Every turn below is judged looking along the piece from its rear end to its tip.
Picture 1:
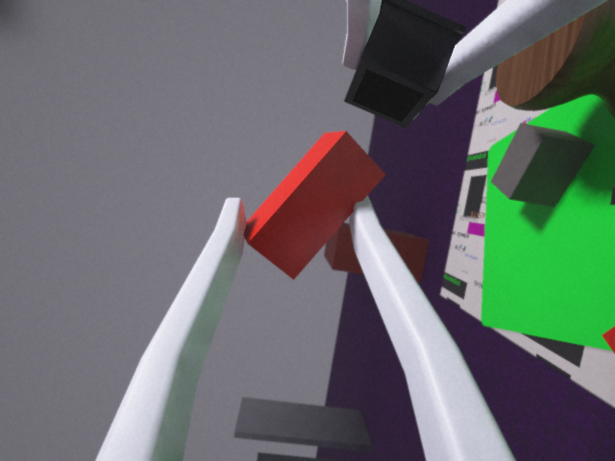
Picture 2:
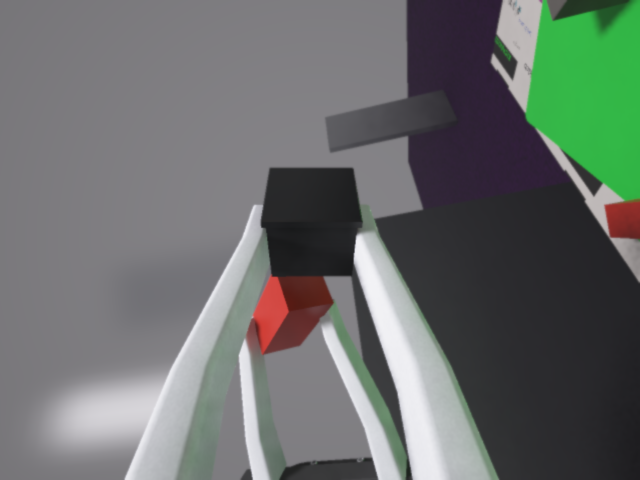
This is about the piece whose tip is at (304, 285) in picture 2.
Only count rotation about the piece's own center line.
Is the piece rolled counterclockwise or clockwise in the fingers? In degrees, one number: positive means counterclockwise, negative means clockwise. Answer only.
-21
